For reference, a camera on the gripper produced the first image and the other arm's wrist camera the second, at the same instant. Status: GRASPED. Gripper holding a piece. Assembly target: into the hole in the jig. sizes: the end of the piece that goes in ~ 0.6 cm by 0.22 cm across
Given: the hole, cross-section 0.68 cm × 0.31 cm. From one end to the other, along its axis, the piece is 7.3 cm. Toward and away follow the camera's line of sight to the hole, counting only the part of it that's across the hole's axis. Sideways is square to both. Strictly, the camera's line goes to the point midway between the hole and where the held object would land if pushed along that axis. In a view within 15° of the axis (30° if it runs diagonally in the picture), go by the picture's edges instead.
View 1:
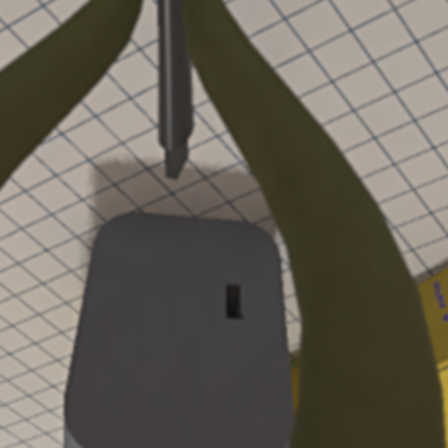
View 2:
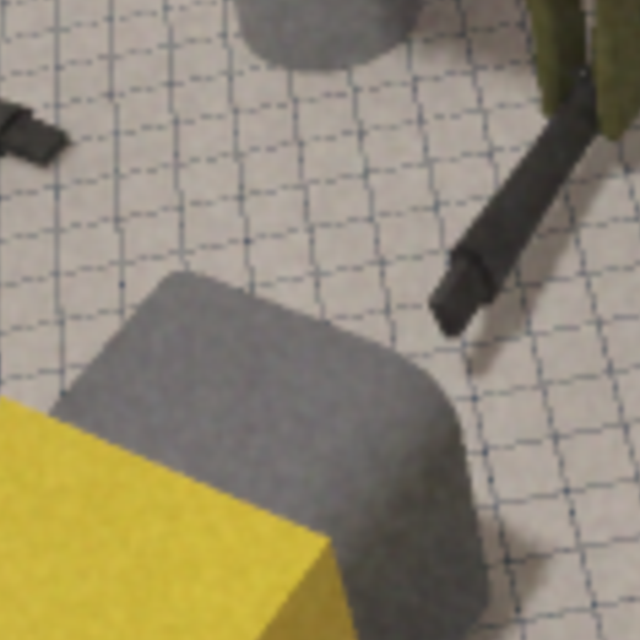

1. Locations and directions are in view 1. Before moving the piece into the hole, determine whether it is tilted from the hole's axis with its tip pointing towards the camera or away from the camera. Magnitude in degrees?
3° towards
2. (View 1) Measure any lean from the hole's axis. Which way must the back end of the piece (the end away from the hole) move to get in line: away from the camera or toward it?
Toward it
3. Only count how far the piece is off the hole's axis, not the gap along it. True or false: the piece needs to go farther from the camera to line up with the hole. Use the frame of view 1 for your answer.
False
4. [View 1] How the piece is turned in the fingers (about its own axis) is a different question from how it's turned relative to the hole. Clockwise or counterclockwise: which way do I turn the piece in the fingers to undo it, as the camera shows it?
counterclockwise
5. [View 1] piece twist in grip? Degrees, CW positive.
+18°
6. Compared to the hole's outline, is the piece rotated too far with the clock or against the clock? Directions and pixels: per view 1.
with
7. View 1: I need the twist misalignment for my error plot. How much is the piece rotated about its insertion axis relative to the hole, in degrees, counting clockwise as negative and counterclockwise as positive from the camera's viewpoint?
-18°
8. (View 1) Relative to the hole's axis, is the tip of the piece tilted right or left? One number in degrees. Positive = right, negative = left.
6
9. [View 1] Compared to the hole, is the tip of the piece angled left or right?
Right.
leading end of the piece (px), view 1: x=177, y=167
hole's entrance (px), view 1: x=234, y=301
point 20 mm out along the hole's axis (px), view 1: x=246, y=232
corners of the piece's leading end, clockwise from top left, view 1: x=177, y=154, x=189, y=157, x=177, y=181, x=165, y=178
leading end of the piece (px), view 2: x=442, y=320
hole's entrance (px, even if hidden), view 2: x=404, y=505
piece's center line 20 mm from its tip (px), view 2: x=512, y=217
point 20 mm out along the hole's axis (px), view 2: x=494, y=381
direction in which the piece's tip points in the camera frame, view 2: [-0.32, 0.64, -0.70]
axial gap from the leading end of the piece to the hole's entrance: 29.2 mm
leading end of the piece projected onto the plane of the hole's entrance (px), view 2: x=311, y=491
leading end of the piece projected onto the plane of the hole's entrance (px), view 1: x=166, y=271
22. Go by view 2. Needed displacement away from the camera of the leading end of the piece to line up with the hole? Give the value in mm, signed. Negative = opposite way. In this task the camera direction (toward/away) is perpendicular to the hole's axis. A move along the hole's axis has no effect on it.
-11.0
